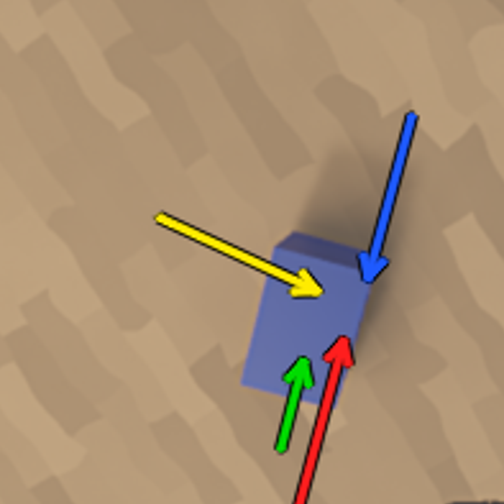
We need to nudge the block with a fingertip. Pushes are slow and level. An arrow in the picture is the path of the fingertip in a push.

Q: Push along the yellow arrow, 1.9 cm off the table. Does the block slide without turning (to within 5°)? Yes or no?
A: No
